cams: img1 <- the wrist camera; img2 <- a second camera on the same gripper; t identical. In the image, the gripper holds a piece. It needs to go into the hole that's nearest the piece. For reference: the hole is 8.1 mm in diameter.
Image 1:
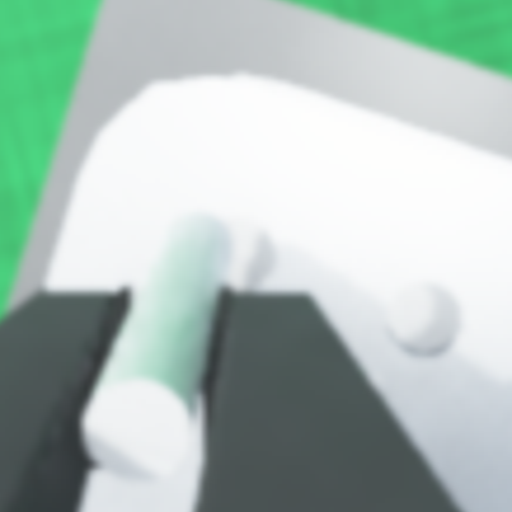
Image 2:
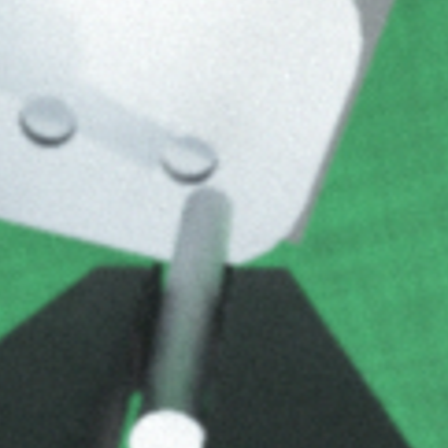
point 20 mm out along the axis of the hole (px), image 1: (215, 276)
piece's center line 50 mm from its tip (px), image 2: (176, 398)
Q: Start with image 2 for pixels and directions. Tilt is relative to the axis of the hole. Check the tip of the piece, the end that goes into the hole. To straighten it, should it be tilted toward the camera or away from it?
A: Toward the camera
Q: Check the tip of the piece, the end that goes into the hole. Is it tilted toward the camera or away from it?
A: Away from it
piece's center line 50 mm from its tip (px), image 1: (149, 394)
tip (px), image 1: (198, 245)
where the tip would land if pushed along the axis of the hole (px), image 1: (213, 235)
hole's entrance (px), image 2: (189, 161)
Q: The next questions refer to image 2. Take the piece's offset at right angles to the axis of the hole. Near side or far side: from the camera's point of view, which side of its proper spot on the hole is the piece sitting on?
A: Far side
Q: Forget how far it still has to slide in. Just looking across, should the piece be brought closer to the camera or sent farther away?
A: closer
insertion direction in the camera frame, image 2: [-0.07, -0.55, 0.83]
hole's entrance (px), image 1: (238, 254)
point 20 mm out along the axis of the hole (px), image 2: (187, 230)
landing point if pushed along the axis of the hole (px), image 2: (208, 173)
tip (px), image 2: (208, 210)
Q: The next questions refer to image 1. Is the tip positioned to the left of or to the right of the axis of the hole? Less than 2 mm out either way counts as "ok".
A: left
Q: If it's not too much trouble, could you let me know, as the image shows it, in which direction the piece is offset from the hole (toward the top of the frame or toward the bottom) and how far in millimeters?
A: Toward the top of the frame, 2.0 mm
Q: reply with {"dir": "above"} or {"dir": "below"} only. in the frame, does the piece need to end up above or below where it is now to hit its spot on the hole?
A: {"dir": "below"}
